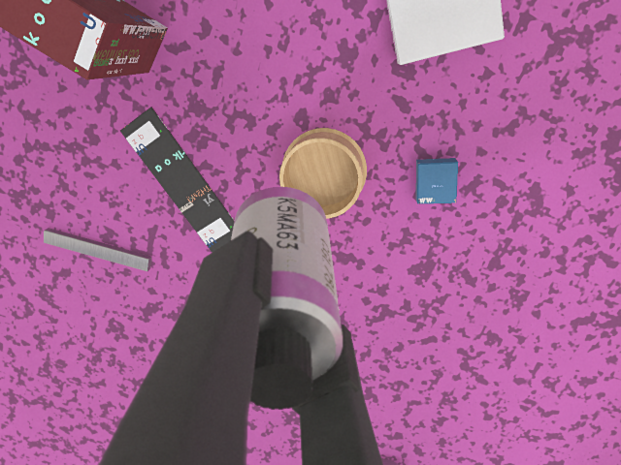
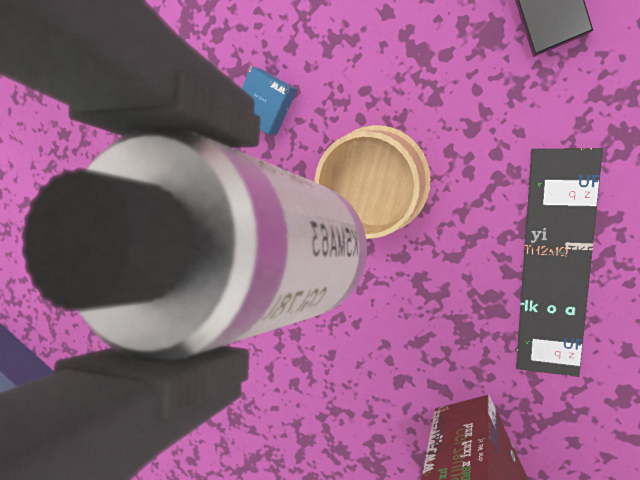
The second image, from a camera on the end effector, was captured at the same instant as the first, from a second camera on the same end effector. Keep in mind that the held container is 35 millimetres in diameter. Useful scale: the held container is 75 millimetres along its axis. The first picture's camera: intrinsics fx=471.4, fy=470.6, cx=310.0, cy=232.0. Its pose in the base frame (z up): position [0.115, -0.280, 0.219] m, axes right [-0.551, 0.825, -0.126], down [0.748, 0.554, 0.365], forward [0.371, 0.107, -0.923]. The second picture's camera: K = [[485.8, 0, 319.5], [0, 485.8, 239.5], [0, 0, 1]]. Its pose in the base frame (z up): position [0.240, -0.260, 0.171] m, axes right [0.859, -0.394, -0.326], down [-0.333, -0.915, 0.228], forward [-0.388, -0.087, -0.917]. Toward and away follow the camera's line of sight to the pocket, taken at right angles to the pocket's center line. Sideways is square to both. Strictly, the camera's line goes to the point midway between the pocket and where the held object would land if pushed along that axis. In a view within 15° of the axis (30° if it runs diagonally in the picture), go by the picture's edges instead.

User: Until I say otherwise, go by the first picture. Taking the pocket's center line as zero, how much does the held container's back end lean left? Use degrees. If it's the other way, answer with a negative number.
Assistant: -14
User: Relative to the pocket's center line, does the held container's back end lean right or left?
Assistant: right
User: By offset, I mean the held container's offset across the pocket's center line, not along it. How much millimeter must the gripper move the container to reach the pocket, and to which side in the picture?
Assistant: 8 mm to the right
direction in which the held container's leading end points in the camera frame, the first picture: [-0.04, -0.55, 0.83]
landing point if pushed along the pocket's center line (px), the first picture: (308, 172)
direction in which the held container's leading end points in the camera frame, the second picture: [0.35, 0.04, 0.94]
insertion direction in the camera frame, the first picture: [0.13, -0.36, 0.92]
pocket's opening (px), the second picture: (364, 186)
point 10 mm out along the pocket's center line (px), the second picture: (358, 189)
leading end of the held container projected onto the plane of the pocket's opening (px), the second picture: (373, 202)
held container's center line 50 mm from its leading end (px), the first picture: (279, 316)
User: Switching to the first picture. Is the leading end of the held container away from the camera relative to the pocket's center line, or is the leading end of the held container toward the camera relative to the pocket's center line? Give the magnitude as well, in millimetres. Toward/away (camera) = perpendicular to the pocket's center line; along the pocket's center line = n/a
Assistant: toward, 1 mm
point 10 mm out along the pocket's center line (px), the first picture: (318, 184)
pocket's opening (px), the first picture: (320, 179)
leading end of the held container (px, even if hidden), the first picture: (281, 224)
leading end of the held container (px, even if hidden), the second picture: (305, 249)
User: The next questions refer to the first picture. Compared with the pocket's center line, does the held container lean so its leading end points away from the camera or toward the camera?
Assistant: toward
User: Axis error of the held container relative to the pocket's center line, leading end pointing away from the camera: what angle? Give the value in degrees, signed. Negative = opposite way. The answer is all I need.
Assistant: -7
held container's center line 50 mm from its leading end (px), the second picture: (195, 244)
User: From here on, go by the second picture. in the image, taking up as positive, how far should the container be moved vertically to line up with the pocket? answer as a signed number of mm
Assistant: +8 mm
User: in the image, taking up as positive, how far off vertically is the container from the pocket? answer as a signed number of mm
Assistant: -8 mm
